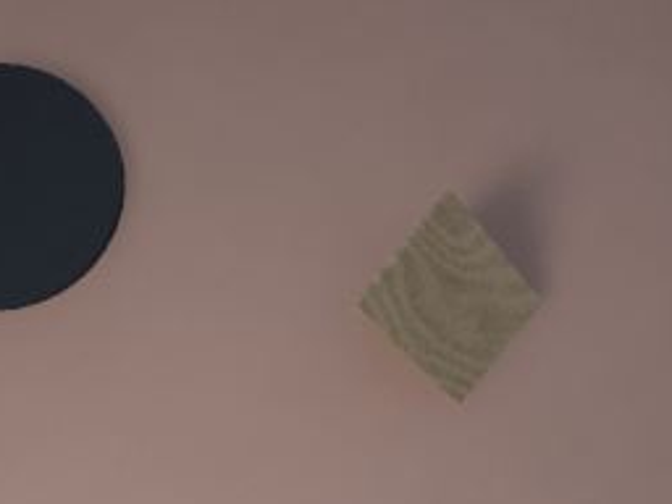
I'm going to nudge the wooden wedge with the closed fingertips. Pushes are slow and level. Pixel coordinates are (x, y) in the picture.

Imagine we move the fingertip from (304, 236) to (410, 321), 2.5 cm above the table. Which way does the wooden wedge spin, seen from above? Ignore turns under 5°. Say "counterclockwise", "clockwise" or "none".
counterclockwise
